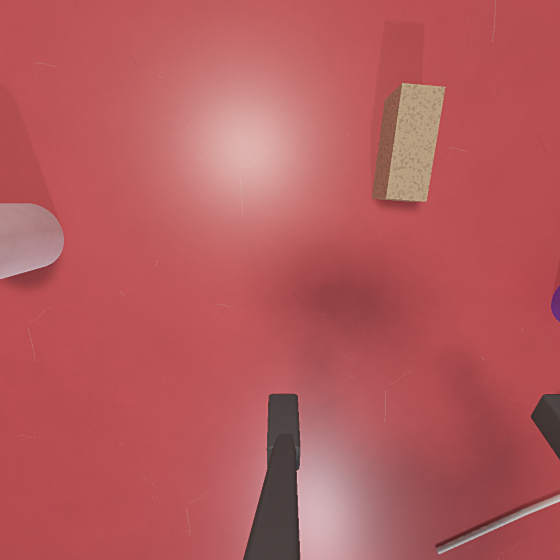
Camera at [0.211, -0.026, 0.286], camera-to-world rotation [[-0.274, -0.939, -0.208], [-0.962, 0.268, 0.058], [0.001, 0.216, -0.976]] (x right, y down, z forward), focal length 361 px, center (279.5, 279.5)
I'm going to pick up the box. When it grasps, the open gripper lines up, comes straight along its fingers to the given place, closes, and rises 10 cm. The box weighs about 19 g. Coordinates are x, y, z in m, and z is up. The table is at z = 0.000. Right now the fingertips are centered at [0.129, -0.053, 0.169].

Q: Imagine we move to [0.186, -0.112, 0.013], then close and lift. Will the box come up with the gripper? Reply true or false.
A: true

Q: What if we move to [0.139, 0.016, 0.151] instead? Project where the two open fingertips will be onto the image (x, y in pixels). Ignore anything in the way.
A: [127, 399] and [333, 399]

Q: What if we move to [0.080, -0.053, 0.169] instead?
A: [330, 514] and [551, 514]
